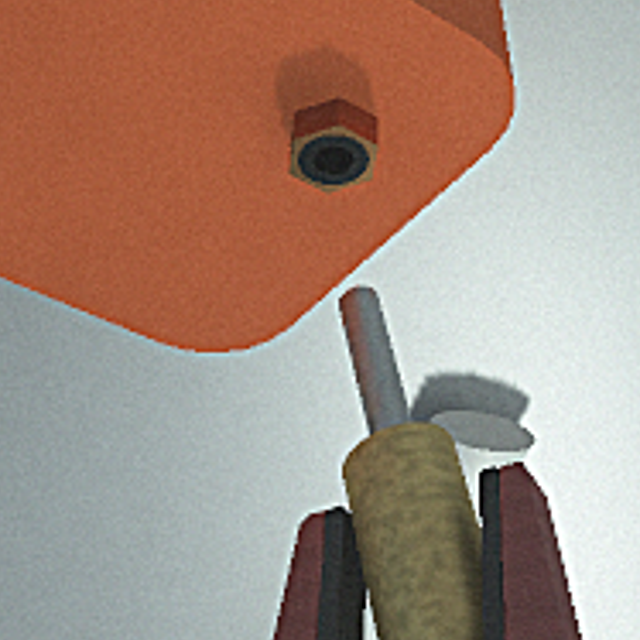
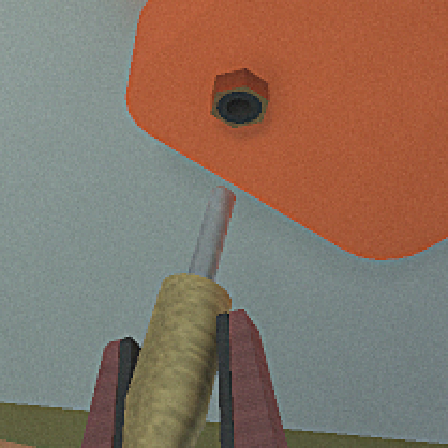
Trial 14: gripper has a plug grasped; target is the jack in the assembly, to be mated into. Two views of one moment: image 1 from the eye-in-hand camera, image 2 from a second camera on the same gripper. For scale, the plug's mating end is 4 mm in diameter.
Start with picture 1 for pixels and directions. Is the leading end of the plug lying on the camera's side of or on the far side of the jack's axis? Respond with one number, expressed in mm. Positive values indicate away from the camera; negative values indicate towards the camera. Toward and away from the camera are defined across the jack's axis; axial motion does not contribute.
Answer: -0.2
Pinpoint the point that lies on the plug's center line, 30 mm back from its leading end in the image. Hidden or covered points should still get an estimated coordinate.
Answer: [433, 593]
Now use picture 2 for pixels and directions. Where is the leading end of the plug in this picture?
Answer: [223, 192]
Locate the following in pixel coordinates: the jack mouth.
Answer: [239, 107]
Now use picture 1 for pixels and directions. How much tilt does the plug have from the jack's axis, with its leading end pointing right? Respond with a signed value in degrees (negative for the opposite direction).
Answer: -11.1
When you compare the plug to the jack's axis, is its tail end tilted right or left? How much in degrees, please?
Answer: Right, 11.1 degrees
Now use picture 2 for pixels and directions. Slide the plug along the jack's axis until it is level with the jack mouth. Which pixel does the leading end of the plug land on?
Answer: [225, 107]
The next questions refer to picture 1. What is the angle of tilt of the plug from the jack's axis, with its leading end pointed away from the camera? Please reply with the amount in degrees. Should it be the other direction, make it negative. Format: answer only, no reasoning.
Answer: 0.8
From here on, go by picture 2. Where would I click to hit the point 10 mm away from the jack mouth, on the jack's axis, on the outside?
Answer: [239, 151]
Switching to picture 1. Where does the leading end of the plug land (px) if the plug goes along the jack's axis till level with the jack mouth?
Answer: [355, 158]
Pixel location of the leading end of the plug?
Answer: [356, 295]
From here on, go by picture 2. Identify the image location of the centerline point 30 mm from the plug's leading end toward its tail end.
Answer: [173, 381]
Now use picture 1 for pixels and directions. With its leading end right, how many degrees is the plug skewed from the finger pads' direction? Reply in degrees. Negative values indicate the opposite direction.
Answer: -13.3
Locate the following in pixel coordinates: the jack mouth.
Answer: [333, 160]
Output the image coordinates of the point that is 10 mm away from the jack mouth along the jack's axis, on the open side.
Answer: [332, 230]
